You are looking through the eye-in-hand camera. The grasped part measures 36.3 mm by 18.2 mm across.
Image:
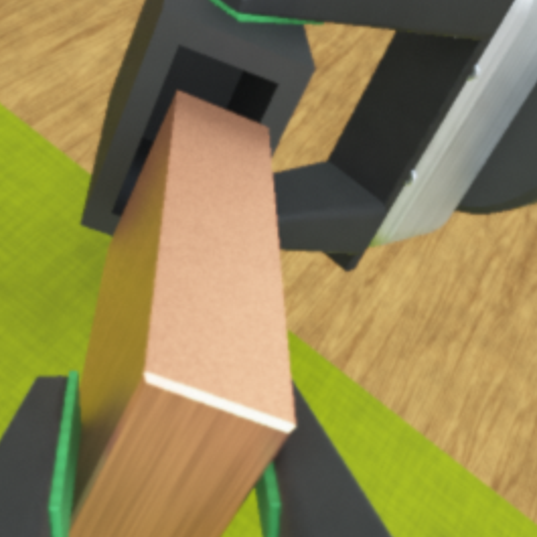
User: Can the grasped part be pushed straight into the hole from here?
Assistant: Not yet. Move the grasped part 1 mm right and 3 mm toward the camera. Then slide it straight in.
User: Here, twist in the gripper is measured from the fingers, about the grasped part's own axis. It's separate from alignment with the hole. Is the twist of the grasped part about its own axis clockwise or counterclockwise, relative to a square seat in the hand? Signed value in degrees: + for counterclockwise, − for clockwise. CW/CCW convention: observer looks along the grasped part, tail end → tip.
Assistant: -23
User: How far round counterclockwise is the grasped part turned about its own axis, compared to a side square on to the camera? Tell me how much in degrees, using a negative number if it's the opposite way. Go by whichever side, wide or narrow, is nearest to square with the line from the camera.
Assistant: -19
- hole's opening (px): (191, 151)
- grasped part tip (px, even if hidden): (184, 189)
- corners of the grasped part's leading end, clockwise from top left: (179, 93), (263, 127), (189, 274), (112, 245)
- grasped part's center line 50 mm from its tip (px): (172, 341)
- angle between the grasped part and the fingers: 8 degrees
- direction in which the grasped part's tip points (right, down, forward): [0.05, -0.56, 0.83]
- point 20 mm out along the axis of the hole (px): (189, 198)
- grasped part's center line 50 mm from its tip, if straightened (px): (177, 343)
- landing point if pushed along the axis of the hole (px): (185, 165)
